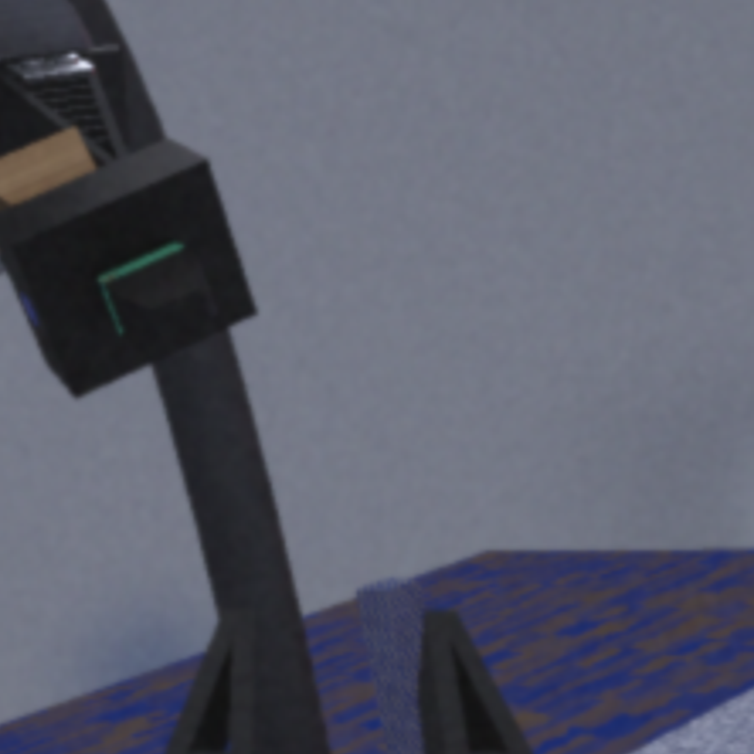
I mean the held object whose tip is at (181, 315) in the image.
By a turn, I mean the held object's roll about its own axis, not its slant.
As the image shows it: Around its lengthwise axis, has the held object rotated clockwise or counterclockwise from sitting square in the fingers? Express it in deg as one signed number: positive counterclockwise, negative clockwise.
14.5

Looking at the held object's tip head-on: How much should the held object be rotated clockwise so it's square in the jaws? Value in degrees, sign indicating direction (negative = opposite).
14.5

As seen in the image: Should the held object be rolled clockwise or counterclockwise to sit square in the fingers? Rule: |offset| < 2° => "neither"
Clockwise

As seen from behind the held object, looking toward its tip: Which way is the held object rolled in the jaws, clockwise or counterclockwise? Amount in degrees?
14.5° clockwise
